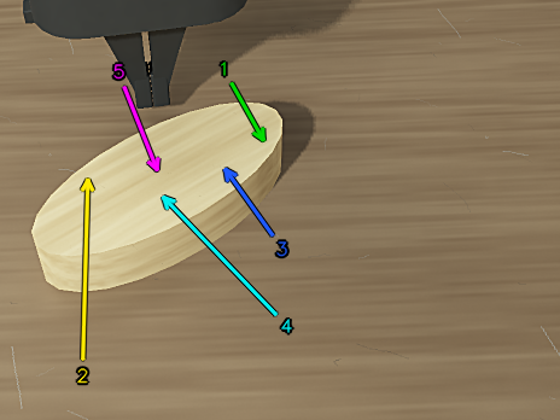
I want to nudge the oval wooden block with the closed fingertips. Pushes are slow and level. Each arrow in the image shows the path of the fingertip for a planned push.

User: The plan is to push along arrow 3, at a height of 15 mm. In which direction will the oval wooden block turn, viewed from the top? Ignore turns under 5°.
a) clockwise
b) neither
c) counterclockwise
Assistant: c
